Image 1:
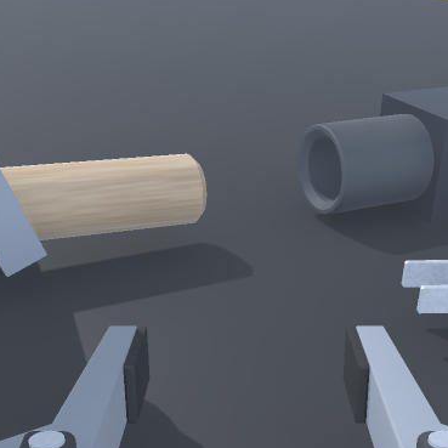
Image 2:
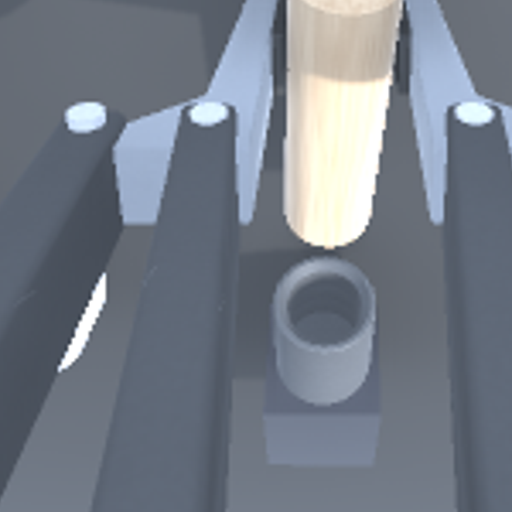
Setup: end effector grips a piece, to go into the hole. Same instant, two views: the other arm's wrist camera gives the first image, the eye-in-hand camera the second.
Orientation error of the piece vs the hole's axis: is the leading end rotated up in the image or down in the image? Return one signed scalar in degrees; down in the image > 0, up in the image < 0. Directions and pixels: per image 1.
3
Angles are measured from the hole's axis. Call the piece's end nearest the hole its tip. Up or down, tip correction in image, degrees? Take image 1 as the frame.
Up 3°
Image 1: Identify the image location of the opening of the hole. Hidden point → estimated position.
(319, 170)
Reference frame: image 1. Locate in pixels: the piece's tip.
(196, 188)
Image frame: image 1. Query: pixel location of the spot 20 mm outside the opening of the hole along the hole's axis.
(260, 179)
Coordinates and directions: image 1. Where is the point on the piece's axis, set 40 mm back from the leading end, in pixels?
(51, 201)
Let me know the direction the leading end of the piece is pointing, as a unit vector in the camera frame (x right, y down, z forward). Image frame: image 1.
[0.90, -0.18, 0.41]
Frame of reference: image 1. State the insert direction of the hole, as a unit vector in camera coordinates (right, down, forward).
[0.88, -0.23, 0.41]
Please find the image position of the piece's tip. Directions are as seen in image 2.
(327, 213)
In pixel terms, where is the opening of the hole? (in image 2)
(324, 301)
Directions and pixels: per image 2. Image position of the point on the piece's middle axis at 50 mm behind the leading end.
(339, 63)
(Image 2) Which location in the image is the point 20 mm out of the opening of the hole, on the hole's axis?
(325, 260)
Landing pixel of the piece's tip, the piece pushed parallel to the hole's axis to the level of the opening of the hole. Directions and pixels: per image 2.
(324, 301)
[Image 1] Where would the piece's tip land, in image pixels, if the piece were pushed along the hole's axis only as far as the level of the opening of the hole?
(319, 169)
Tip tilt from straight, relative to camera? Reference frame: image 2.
2° away from the camera.
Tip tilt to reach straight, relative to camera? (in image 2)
2° toward the camera.
